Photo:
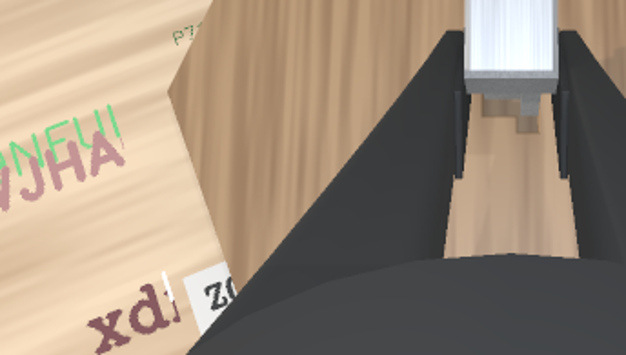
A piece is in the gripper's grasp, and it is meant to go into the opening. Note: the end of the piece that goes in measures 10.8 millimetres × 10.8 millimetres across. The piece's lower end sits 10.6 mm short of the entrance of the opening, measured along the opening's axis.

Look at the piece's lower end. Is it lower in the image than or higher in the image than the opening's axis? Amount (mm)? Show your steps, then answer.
Leading end at (511, 89), opening at (511, 104)
Gap along the axis ≈ 10.6 mm
Pushed straight in, it lands at (511, 100)
Its miss has a component of 3.8 px up in the image
Scale that way ≈ 4.61 px/mm
Offset = 3.8 / 4.61 = 0.8 mm
Answer: higher, 0.8 mm
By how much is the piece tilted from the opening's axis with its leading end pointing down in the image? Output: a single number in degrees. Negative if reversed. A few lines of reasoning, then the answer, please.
Leading end at (511, 89)
30 mm back along its center line: (511, 51)
If it were straight, that would be at (511, 51)
The difference has a component of 0.0 px up in the image
At about 5.58 px/mm, that's 0.0 / 5.58 = 0.0 mm
Its tail end leans asin(0.0 / 30) = 0° that way
Answer: 0
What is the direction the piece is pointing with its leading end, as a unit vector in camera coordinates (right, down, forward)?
[0.00, 0.23, 0.97]
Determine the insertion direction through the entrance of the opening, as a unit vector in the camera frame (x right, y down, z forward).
[0.00, 0.23, 0.97]
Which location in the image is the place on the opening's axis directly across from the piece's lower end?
(510, 93)
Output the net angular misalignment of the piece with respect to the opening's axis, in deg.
0°
